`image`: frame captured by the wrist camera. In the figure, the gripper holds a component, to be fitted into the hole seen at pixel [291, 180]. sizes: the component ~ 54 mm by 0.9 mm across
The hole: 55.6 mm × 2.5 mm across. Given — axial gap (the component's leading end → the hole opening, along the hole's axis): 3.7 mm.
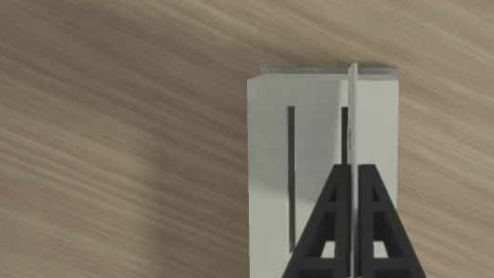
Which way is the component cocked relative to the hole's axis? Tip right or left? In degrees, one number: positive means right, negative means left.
-2
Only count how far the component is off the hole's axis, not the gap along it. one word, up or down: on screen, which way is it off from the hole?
up
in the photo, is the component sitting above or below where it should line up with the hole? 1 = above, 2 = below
1
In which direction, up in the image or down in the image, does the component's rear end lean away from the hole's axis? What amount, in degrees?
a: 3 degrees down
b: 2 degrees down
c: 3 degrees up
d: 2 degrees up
c
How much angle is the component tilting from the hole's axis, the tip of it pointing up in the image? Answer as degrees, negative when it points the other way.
-3
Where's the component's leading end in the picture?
(349, 144)
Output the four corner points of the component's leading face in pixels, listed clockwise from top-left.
(347, 73), (350, 73), (350, 214), (348, 214)
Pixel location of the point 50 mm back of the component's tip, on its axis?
(352, 165)
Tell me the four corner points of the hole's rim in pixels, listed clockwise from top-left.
(287, 106), (294, 106), (295, 252), (288, 252)
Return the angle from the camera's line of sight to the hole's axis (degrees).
15 degrees
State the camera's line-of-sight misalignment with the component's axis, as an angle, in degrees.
7 degrees
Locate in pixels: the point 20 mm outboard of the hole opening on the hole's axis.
(284, 195)
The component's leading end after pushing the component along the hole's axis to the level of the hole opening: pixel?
(349, 142)
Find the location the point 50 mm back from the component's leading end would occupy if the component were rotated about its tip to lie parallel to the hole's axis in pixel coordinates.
(346, 176)
